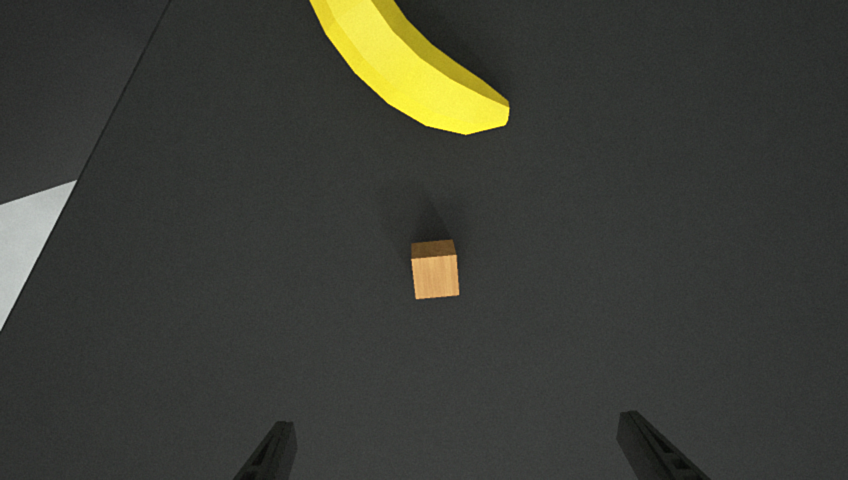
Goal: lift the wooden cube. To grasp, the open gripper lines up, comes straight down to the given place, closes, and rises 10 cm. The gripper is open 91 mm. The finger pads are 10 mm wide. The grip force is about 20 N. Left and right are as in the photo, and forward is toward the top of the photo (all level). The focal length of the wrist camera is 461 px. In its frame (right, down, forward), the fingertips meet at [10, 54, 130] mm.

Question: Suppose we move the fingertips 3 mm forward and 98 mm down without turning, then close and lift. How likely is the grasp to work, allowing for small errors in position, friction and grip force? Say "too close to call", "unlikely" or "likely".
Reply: too close to call

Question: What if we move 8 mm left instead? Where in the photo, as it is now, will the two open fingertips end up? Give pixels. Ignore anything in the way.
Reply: [267, 435] and [589, 425]

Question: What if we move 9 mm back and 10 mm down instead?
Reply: [307, 433] and [599, 424]

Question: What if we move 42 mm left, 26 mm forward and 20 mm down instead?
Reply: [163, 318] and [466, 310]

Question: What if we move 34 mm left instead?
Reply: [174, 435] and [499, 426]

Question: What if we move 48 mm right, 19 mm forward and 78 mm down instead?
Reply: [449, 263] and [660, 257]

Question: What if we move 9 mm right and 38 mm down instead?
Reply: [345, 355] and [597, 348]
